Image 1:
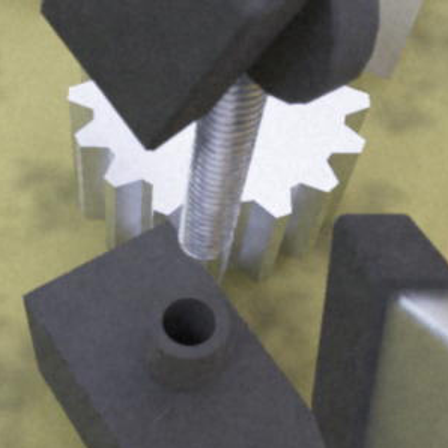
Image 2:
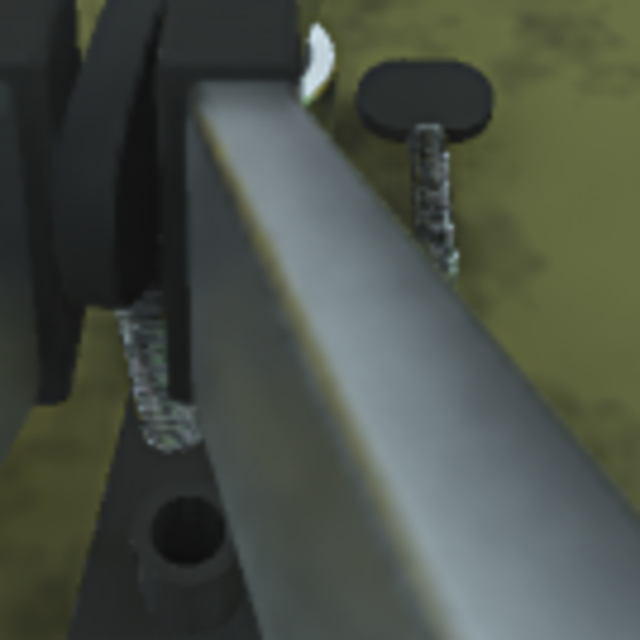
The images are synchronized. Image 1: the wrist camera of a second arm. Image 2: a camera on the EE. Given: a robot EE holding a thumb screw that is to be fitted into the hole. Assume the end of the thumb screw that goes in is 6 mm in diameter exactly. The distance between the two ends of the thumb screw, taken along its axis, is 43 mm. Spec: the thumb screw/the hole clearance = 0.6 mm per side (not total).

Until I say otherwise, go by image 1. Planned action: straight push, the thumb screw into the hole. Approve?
Yes. It's lined up and straight, so push it straight in.
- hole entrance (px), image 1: [188, 321]
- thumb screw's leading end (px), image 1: [204, 238]
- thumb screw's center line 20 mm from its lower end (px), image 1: [229, 114]
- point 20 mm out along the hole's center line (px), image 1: [202, 241]
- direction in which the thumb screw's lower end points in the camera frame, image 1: [-0.03, 0.43, 0.90]
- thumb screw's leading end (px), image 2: [176, 422]
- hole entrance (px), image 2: [187, 530]
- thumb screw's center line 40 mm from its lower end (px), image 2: [119, 99]
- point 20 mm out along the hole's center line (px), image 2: [176, 429]
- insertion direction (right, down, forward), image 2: [0.01, 0.62, 0.78]
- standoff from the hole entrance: 20.8 mm
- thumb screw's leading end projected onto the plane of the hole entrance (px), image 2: [187, 528]
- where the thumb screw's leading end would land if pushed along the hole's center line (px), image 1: [189, 322]
